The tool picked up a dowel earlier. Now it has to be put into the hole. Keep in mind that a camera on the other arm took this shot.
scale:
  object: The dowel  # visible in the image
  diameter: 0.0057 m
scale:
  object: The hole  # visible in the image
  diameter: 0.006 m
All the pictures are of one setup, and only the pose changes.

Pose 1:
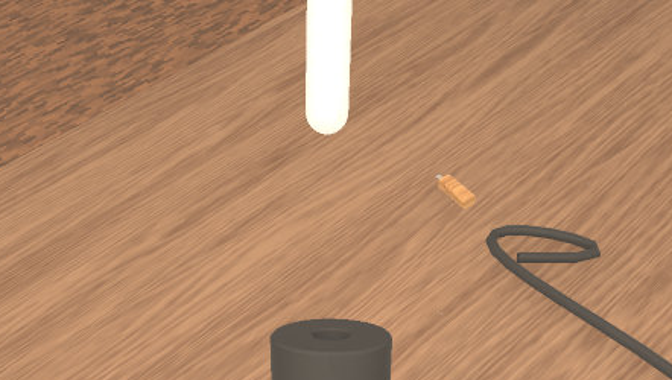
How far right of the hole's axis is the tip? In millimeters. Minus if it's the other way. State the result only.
-0.9
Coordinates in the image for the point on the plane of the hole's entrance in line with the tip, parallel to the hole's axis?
[325, 336]

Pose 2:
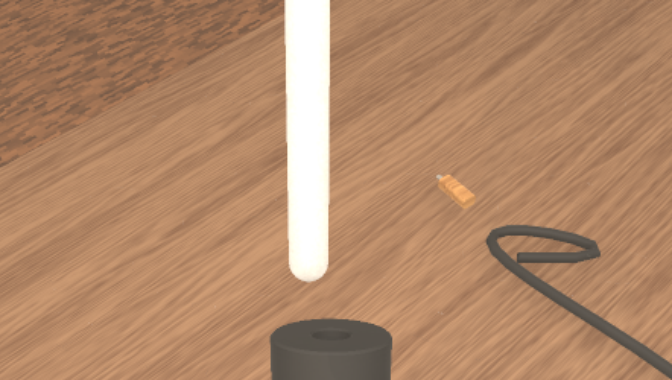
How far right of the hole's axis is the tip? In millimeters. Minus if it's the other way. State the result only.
-3.4
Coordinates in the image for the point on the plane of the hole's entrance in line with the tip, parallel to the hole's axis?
[308, 335]

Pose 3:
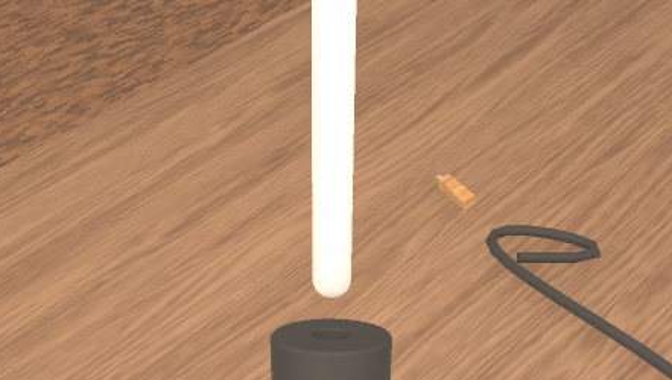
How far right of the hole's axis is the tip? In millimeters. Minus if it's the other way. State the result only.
0.0
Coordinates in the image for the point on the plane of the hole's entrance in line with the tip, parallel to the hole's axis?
[331, 333]

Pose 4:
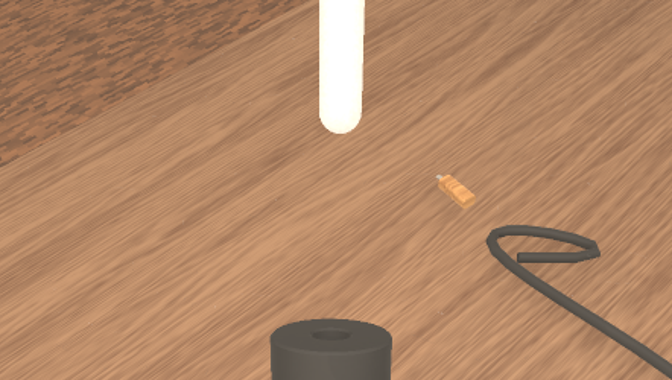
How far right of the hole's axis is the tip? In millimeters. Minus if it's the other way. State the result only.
1.0
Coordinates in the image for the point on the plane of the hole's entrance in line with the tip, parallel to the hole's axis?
[337, 335]

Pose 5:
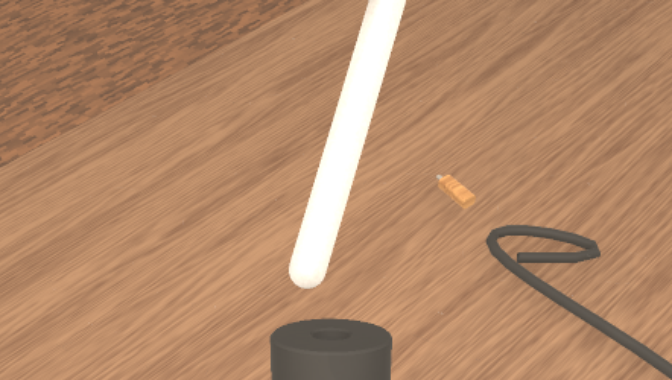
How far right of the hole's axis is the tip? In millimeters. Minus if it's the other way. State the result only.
-4.4
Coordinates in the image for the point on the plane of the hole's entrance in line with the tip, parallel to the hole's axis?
[302, 327]

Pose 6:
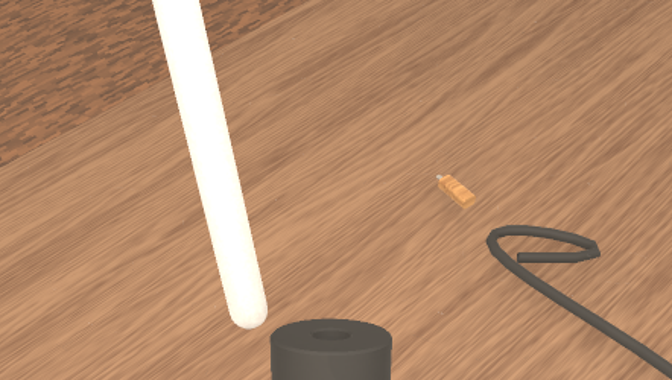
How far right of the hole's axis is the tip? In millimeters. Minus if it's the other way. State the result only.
-11.9
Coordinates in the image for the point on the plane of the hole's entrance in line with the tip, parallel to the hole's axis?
[252, 334]

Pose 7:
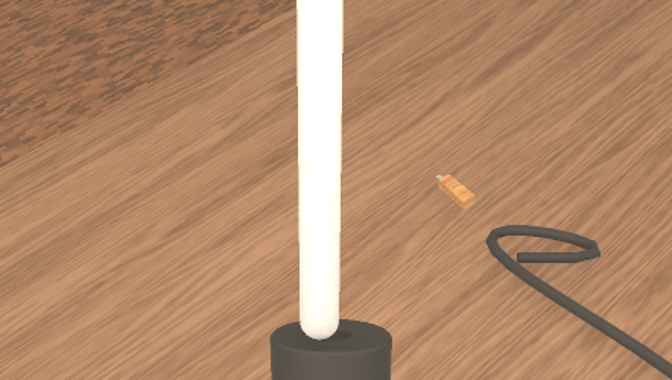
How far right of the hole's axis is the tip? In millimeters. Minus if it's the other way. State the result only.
-1.8
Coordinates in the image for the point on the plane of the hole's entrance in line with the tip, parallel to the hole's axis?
[319, 339]

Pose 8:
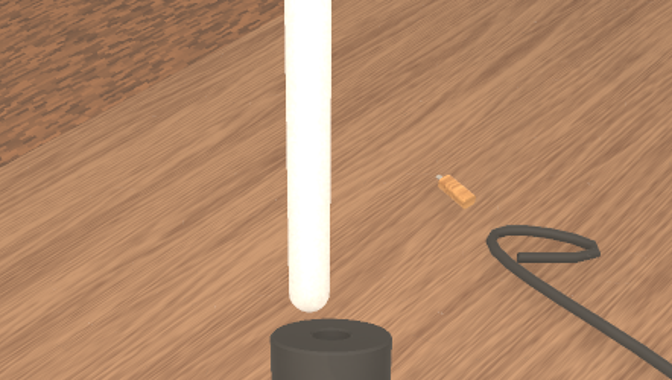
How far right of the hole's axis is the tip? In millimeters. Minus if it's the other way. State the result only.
-3.2
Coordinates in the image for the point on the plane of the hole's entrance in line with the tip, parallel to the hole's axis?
[309, 343]
